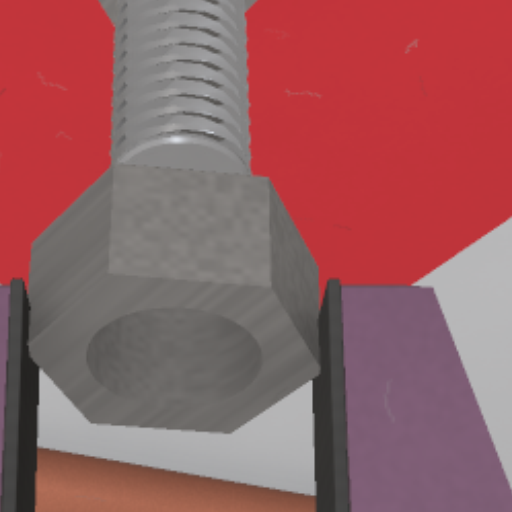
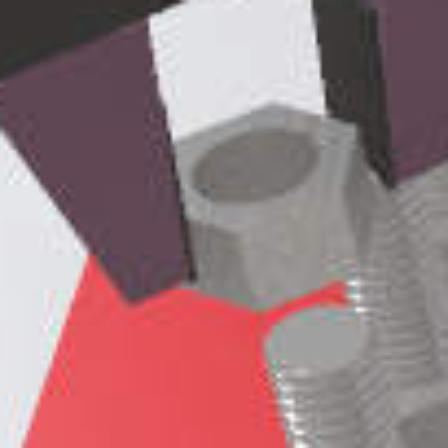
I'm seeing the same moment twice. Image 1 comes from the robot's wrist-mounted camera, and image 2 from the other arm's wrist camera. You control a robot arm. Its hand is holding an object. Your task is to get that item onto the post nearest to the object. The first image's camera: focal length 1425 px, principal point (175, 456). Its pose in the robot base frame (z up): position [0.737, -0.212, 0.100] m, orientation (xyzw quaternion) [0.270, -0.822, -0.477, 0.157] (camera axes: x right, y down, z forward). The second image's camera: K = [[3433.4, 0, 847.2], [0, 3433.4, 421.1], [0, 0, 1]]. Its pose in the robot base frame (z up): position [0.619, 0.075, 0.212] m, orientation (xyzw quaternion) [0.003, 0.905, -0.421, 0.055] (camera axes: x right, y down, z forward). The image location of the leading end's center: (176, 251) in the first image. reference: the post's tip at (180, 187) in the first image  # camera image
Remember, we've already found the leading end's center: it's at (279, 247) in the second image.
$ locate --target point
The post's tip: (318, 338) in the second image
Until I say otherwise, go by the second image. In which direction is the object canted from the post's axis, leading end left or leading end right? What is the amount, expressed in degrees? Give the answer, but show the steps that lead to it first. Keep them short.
Leading end at (279, 247)
10 mm back along its center line: (251, 151)
If it were straight, that would be at (253, 151)
The difference has a component of 2.6 px left
At about 12.27 px/mm, that's 2.6 / 12.27 = 0.2 mm
Its rear end leans asin(0.2 / 10) = 1° that way, so its leading end points right
So: right, 1 degree
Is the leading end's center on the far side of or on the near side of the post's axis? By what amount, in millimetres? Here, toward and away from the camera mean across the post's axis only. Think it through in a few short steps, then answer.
The second image: leading end at (279, 247), post at (318, 338)
The first image: leading end at (176, 251), post at (180, 187)
Let g be the gap along the axis, d the offset away from the second image's camera, and s the offset to the right in the second image
s ≈ -1.3 mm
In the second image it looks 8.2 mm out along the axis: 0.8 g + 0.6 d = 8.2
In the first image it looks 4.0 mm out along the axis: 0.76 g - 0.61 d + 0.21 s = 4.0
Solving: g = 8.0 mm, d = 3.0 mm
So: far side, 3.0 mm
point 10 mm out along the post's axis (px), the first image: (180, 305)
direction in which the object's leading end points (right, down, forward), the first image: [0.02, -0.86, 0.51]
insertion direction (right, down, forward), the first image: [0.00, -0.87, 0.50]
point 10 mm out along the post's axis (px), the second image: (293, 244)
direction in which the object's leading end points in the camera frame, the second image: [0.13, 0.76, 0.63]
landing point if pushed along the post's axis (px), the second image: (298, 321)
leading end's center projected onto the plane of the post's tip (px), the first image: (176, 156)
